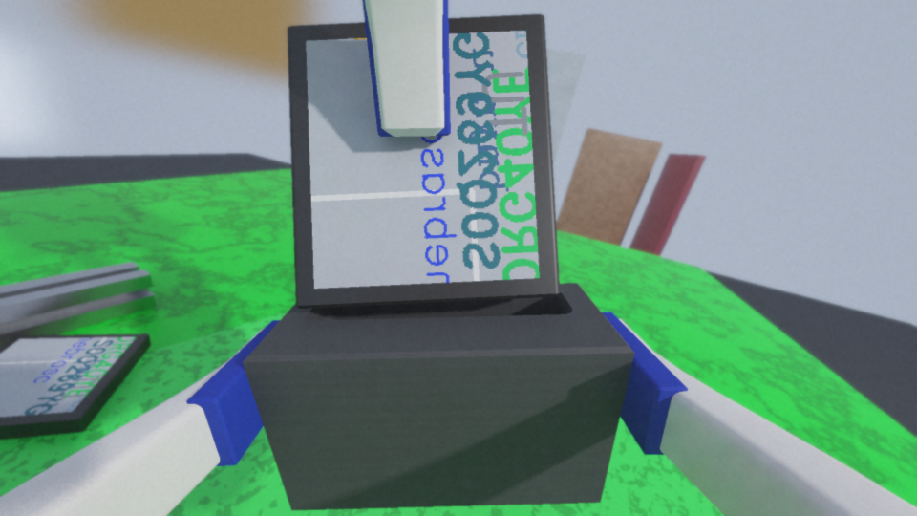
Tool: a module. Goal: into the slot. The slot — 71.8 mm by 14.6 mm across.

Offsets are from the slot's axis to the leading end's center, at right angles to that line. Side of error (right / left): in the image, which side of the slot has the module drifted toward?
Left
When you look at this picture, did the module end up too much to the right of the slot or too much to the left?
left
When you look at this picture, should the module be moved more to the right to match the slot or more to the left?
right
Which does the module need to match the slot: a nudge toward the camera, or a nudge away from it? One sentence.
It needs a nudge away from the camera.
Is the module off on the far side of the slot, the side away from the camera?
No
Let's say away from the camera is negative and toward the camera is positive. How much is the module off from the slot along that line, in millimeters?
+3 mm
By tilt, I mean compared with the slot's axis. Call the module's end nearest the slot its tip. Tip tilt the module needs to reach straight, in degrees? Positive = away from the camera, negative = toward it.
+24°
